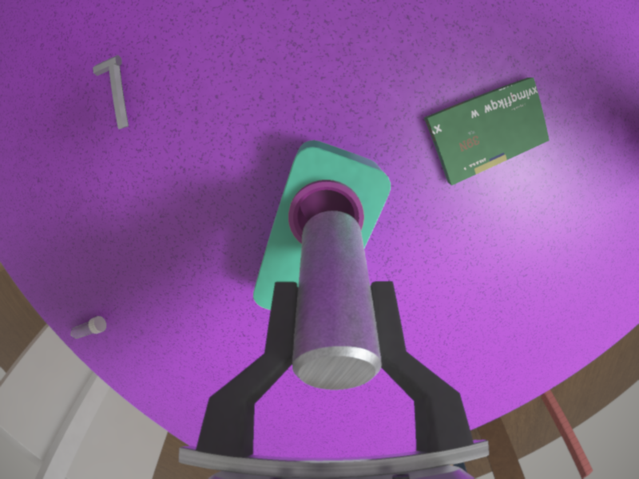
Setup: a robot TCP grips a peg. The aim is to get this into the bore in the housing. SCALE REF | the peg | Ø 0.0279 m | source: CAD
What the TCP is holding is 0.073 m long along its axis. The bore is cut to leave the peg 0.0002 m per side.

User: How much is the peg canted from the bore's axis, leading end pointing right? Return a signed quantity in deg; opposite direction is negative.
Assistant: 1

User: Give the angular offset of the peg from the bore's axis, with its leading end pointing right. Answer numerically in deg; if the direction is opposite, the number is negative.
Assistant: 1

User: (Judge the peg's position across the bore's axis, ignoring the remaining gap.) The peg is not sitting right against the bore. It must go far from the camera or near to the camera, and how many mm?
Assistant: Near to the camera, by 5.7 mm.

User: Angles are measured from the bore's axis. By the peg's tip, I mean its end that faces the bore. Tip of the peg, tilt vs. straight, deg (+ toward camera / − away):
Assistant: 11°

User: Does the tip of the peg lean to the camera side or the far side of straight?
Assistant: It leans to the camera side, by 11°.
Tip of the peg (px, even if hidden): (331, 233)
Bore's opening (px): (326, 218)
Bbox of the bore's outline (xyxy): [297, 191, 355, 244]
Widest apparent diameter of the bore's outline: 58 px
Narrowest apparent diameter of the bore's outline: 53 px
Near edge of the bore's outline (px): (324, 191)
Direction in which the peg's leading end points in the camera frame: [0.01, -0.61, 0.79]
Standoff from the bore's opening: 4.9 mm
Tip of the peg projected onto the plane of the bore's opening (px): (331, 229)
